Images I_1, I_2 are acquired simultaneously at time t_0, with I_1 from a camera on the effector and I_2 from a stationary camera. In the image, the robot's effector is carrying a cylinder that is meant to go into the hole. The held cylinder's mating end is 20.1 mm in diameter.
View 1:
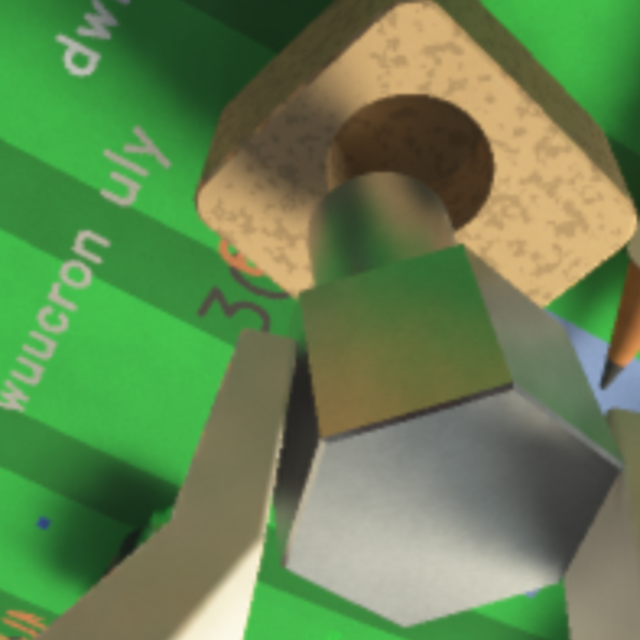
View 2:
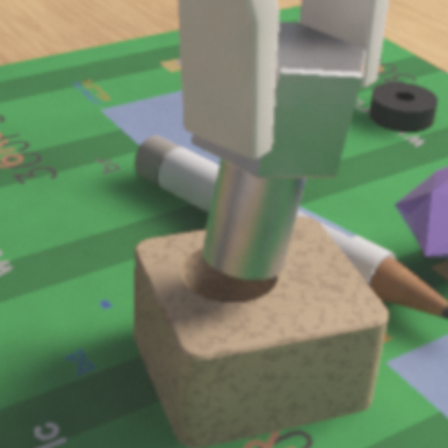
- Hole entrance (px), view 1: x=410, y=171
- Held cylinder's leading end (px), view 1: x=378, y=234
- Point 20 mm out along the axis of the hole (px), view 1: x=413, y=240
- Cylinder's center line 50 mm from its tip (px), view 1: x=447, y=497
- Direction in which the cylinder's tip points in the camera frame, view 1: [-0.18, -0.59, 0.79]
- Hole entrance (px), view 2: x=229, y=272
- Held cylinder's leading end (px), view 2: x=243, y=257
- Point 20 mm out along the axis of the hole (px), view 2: x=234, y=205
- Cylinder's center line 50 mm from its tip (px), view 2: x=287, y=58
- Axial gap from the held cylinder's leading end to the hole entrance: 9.5 mm
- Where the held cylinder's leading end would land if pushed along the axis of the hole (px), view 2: x=240, y=288
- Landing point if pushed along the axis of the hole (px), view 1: x=378, y=202
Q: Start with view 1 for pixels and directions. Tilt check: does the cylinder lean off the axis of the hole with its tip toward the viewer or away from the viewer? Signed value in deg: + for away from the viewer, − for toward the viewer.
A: -4.2
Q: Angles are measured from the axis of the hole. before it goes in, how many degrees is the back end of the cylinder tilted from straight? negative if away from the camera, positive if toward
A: -4.2°
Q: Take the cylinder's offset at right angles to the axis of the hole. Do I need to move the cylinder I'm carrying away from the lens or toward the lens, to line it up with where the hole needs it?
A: I need to move it toward the lens.
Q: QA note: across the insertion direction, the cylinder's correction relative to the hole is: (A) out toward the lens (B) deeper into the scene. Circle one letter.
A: A
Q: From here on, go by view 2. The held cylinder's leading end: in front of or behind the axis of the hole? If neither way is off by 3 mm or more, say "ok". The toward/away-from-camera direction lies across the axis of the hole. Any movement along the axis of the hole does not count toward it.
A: In front
